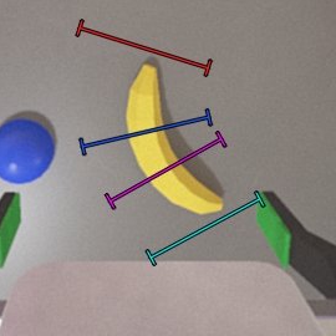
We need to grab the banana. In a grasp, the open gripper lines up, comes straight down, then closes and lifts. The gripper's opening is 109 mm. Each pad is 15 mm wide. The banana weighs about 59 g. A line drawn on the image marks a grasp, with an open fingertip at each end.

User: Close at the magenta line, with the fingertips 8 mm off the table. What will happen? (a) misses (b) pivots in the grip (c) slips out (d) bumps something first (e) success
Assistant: e
